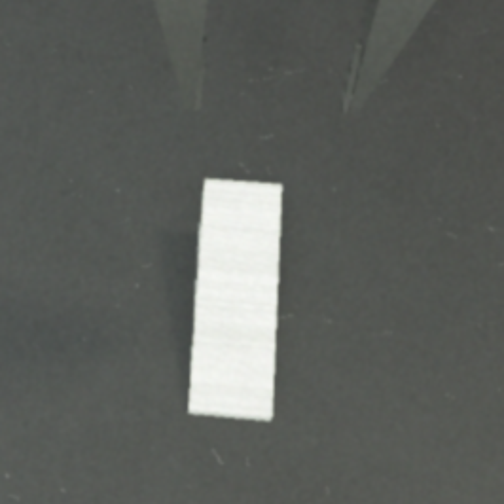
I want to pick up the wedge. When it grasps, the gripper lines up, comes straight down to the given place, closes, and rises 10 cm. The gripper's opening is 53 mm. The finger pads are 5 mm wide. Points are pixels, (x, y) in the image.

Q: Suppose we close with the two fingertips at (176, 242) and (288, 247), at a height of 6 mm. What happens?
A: It's held firmly, and lifts cleanly.
